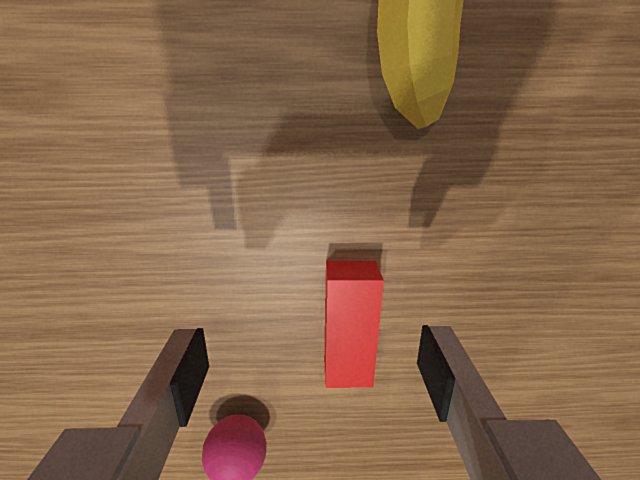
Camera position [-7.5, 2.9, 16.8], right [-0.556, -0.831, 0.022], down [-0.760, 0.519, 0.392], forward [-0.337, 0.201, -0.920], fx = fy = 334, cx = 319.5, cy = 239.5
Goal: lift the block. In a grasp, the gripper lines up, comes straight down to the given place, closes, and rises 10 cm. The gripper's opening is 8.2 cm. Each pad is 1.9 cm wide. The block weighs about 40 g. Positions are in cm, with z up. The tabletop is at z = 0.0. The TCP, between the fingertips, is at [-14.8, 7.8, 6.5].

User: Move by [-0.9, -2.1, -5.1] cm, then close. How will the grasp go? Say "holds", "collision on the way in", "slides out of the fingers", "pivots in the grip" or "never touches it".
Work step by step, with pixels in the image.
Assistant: Open fingertips: [278, 273] and [434, 271]
Their height above the table: 1.4 cm
Way in: clear.
The fingers overlap it by 0.9 cm from their tips.
Width at the pads: 2.7 cm
Once gripped, the pads press on it head-on.
Weight: about 40 g
Center of mass: [350, 325], 3.3 cm horizontally from the middle of where it's gripped
The pads can hold that.
Answer: holds
